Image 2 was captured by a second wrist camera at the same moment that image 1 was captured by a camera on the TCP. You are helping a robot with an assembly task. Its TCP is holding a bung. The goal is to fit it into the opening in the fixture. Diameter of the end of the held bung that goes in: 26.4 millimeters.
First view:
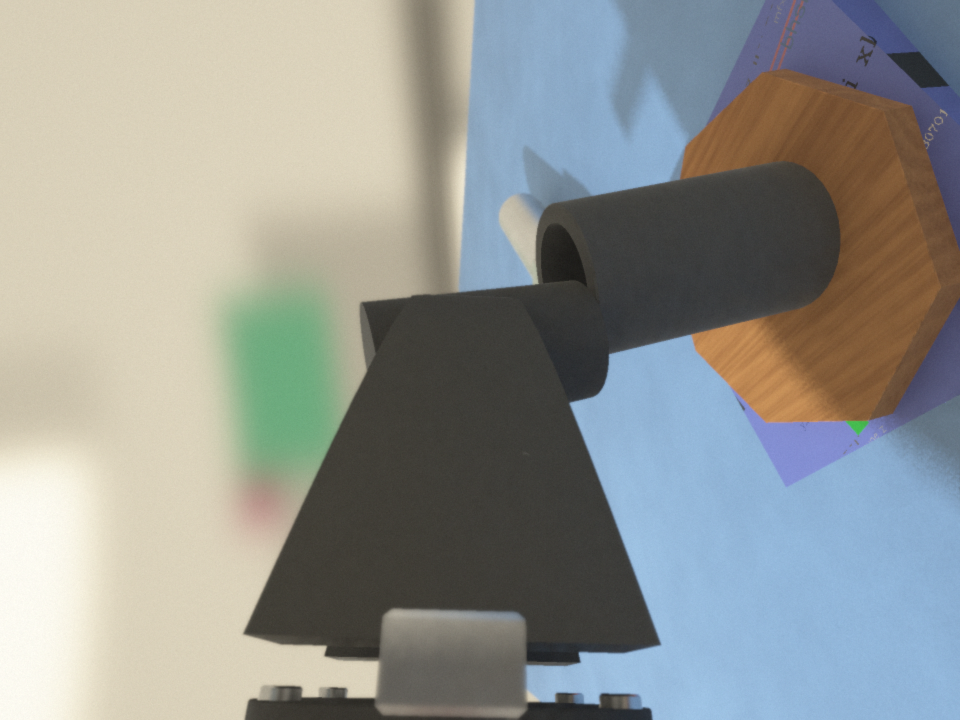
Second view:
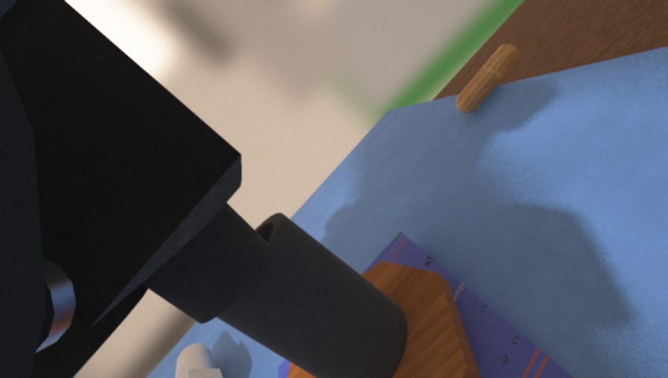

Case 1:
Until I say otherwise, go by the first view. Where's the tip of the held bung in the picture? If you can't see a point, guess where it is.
(578, 339)
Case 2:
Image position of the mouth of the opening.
(562, 284)
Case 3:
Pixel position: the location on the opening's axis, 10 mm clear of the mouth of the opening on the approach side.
(520, 293)
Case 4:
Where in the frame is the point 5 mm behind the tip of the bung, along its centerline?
(557, 343)
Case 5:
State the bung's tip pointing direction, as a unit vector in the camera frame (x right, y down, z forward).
[0.95, -0.17, 0.26]
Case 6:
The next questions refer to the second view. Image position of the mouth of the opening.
(244, 257)
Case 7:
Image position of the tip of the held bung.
(234, 279)
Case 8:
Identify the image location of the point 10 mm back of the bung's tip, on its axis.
(204, 254)
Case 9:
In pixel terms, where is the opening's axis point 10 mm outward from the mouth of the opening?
(217, 238)
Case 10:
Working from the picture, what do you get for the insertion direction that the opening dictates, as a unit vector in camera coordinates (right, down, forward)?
[0.72, 0.63, 0.30]
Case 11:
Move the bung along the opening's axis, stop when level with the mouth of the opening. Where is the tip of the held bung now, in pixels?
(238, 282)
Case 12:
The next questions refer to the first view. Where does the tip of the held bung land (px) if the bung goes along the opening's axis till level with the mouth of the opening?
(585, 338)
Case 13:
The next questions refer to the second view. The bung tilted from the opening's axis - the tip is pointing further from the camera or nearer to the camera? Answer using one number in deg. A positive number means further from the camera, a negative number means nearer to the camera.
2
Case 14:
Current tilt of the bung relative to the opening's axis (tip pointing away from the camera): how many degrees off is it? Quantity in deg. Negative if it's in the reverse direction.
2
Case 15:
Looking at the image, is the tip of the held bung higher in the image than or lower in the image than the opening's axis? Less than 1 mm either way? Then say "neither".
Lower
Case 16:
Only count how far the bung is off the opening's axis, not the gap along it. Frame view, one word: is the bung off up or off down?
down
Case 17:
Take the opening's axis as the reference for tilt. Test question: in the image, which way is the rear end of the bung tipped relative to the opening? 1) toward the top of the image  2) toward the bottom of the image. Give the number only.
1
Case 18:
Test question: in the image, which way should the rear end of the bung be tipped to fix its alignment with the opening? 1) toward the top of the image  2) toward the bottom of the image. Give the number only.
2
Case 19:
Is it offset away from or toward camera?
Toward
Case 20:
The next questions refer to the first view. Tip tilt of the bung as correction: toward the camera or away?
As correction, the tip should be tilted 5° toward the camera.
